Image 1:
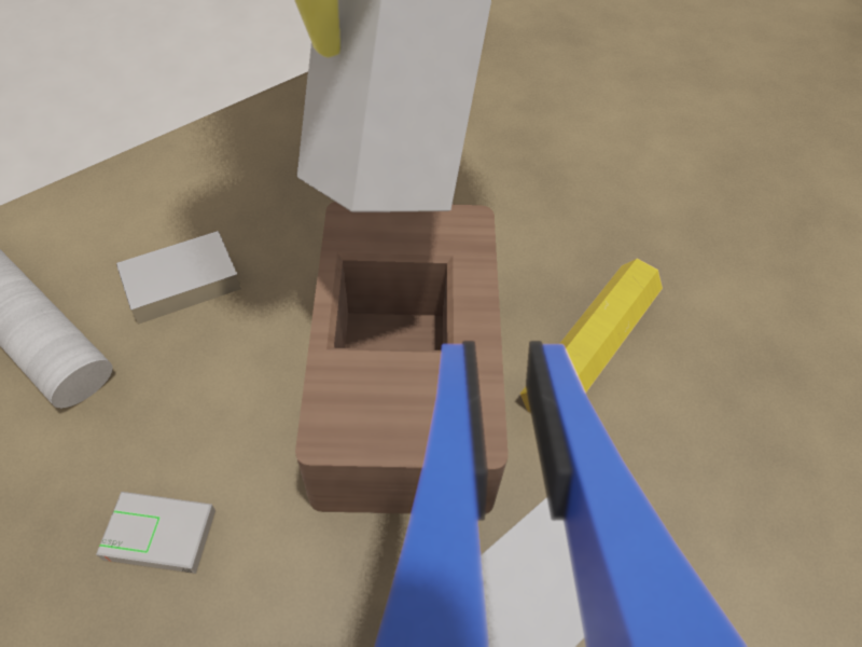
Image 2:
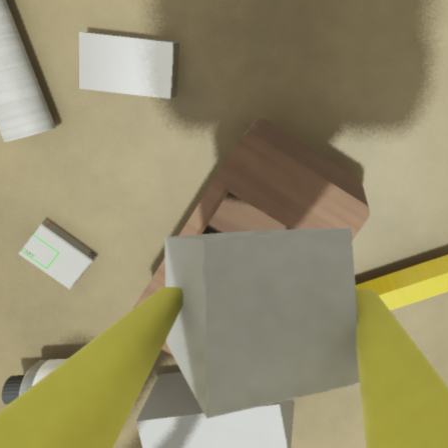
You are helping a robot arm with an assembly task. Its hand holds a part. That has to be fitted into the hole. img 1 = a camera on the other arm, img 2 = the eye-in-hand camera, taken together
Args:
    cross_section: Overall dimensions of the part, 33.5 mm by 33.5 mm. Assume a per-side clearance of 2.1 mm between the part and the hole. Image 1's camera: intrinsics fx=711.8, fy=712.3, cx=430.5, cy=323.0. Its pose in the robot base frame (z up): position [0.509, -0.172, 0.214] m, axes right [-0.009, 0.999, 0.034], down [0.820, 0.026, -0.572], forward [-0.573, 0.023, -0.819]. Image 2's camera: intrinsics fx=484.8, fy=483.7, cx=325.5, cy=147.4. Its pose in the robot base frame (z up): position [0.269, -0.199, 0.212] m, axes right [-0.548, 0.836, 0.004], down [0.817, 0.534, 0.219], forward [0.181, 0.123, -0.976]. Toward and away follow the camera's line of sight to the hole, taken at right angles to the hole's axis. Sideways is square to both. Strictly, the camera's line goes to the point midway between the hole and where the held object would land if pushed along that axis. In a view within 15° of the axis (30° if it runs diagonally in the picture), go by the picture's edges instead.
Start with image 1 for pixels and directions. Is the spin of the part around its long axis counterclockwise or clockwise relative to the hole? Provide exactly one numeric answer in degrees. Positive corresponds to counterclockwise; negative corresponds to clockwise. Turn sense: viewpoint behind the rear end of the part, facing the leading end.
32
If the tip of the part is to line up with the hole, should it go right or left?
right
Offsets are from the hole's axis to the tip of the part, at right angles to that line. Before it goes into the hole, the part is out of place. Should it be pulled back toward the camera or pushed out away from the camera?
Pulled back
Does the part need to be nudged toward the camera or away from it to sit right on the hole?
Toward it
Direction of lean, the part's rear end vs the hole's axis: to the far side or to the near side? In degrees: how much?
31° to the far side
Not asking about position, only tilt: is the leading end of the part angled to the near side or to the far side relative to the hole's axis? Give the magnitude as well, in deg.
31° to the near side
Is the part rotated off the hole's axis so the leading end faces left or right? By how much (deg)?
10° left
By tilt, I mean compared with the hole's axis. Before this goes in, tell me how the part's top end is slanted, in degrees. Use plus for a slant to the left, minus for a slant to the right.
-10°
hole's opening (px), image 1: (392, 300)
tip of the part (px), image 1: (373, 194)
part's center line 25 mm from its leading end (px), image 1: (385, 108)
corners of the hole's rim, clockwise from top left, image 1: (342, 256), (447, 259), (447, 347), (333, 344)
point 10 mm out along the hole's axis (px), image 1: (392, 282)
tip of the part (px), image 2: (217, 283)
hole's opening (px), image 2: (243, 250)
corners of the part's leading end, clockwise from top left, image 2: (164, 237), (262, 229), (267, 327), (166, 343)
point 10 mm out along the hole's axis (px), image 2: (239, 261)
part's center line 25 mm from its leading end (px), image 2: (234, 291)
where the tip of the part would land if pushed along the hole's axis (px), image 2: (239, 232)
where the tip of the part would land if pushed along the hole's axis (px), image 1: (377, 285)
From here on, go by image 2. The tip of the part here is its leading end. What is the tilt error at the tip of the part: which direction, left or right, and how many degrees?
Left, 14°
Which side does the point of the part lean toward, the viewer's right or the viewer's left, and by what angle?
The viewer's left, 14°
